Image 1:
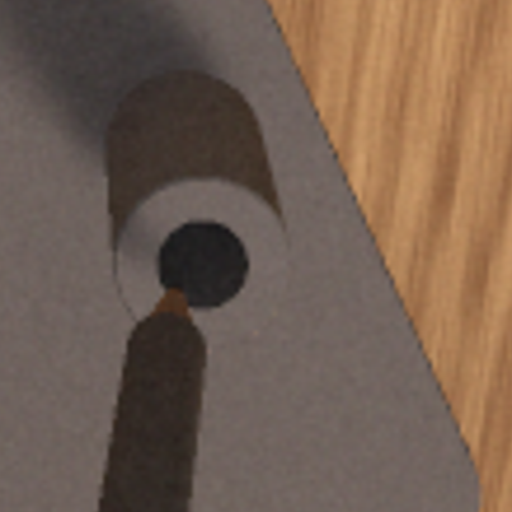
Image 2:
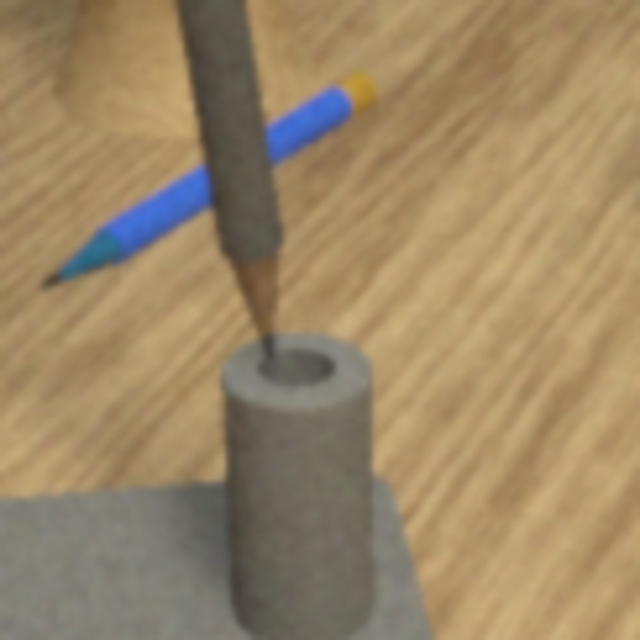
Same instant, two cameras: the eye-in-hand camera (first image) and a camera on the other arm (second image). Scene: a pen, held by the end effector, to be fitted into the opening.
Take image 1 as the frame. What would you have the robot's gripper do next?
Swing the pen's tail end 7° right, pivoting on its leading end. Move the pen 3.1 mm right and 0.9 mm toward the camera. Then slide it straight in.
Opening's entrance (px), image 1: [202, 264]
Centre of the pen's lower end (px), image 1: [176, 284]
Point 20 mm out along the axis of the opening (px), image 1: [214, 340]
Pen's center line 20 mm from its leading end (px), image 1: [164, 368]
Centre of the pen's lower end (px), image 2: [270, 357]
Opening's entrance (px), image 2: [296, 367]
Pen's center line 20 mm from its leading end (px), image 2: [247, 216]
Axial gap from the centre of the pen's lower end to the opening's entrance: 1.9 mm
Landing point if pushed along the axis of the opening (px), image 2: [271, 370]
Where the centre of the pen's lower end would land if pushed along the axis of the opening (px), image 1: [175, 277]
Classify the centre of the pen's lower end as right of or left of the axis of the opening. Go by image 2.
Left
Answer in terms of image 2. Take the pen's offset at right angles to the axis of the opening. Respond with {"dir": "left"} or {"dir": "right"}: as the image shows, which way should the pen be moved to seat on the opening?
{"dir": "right"}
